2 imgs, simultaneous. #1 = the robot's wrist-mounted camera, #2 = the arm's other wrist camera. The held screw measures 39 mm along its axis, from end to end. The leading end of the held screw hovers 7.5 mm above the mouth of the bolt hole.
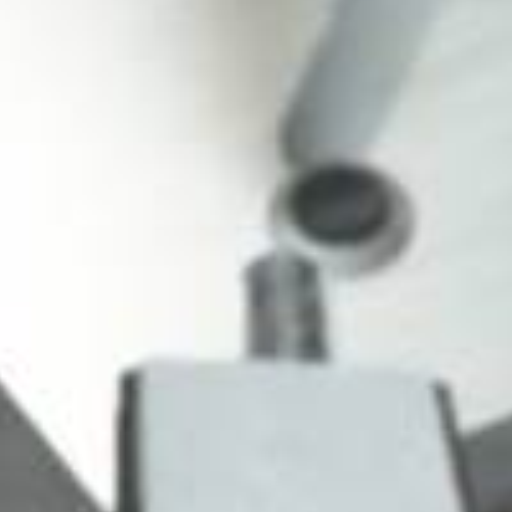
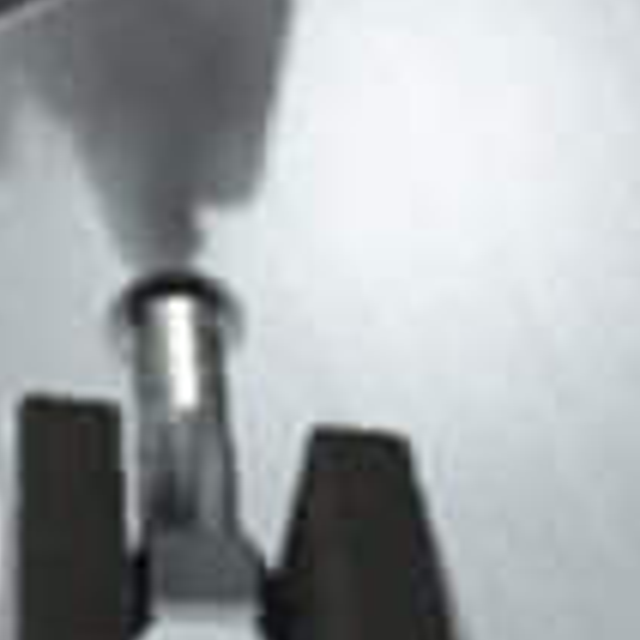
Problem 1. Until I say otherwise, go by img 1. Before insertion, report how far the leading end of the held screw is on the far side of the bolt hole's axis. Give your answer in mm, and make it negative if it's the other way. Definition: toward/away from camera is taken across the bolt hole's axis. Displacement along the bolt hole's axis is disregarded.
0.2
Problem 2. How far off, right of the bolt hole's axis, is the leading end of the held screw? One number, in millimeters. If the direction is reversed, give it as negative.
-4.7
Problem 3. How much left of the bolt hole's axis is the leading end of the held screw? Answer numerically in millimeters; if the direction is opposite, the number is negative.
4.7
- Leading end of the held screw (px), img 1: (285, 283)
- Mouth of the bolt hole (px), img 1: (340, 221)
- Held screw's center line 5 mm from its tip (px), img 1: (286, 325)
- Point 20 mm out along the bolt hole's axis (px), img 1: (351, 389)
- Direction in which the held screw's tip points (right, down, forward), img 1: [0.05, -0.43, 0.90]
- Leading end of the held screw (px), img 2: (178, 334)
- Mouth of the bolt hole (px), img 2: (175, 327)
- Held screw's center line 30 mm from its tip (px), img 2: (193, 586)
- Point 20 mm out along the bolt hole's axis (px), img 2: (184, 476)
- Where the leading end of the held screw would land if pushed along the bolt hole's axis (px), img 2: (175, 283)
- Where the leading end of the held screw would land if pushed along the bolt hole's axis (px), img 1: (284, 224)
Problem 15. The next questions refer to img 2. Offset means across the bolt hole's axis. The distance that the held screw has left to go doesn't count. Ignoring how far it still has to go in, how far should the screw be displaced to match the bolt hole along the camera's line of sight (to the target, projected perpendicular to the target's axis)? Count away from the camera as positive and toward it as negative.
+4.7 mm
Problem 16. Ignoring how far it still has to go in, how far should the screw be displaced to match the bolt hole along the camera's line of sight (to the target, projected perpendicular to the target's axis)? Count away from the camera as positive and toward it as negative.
+4.7 mm
